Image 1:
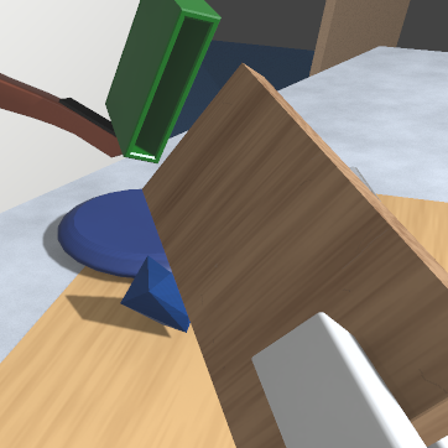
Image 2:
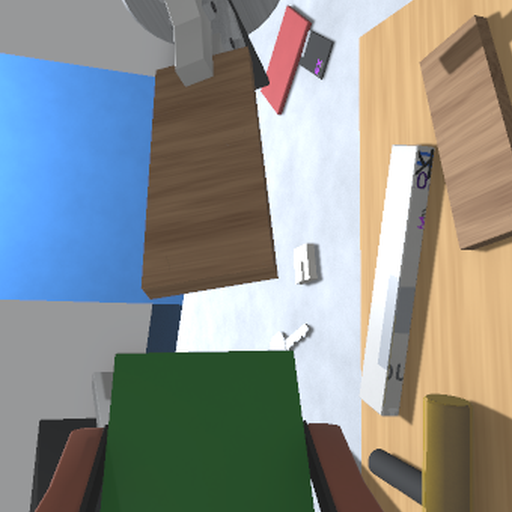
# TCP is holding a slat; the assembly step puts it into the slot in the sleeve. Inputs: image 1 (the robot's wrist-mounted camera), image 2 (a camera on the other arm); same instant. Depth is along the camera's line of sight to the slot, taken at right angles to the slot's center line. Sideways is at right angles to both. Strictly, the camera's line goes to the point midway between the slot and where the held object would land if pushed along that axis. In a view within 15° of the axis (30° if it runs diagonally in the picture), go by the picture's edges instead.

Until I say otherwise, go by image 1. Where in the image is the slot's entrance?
x=168, y=93
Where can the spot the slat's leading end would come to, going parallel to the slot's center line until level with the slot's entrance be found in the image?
x=177, y=101
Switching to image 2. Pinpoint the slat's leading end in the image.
x=209, y=283
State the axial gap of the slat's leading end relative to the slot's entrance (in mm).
21.2 mm
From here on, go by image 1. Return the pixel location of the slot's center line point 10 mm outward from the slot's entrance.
x=177, y=108
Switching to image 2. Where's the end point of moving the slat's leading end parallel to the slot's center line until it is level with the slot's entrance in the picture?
x=211, y=366
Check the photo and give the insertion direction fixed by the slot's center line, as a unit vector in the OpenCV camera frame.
[0.02, 0.75, -0.66]
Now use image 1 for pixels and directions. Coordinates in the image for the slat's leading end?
x=198, y=136
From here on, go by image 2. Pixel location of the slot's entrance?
x=204, y=360
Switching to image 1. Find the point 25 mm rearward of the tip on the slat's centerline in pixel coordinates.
x=229, y=189
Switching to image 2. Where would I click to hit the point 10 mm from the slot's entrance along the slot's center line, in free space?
x=203, y=319
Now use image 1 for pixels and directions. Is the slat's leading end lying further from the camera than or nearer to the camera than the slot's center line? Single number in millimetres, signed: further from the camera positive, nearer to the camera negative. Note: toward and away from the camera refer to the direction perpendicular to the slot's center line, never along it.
3.4
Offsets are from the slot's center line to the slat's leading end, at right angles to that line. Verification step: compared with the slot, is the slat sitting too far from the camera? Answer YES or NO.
YES
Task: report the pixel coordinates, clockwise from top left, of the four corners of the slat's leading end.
x=241, y=62, x=263, y=76, x=161, y=199, x=141, y=188
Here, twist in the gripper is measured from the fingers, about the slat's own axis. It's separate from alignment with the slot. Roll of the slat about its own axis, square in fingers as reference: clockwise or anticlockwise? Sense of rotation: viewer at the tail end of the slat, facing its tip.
Anticlockwise
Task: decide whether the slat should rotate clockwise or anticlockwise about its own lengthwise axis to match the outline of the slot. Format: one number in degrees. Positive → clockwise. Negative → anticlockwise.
-16
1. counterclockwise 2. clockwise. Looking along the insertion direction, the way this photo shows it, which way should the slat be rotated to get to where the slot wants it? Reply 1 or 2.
1
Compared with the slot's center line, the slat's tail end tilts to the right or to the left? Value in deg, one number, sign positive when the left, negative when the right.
0
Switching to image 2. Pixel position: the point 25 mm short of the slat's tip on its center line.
x=207, y=206
